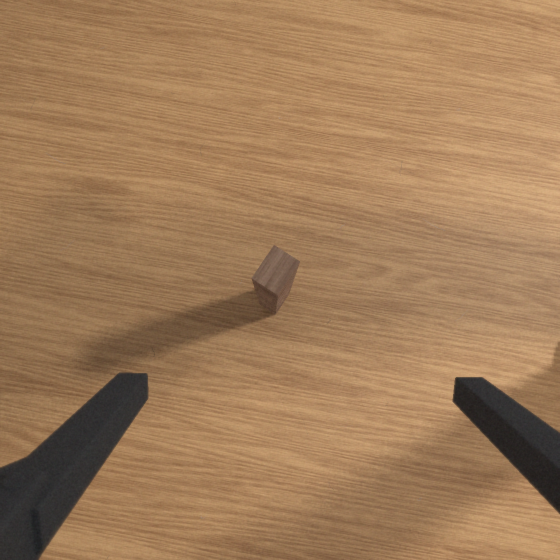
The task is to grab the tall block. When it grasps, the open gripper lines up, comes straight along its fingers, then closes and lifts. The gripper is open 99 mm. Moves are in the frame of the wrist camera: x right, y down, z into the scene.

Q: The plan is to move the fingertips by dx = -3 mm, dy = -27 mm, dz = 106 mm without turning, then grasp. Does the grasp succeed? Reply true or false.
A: true
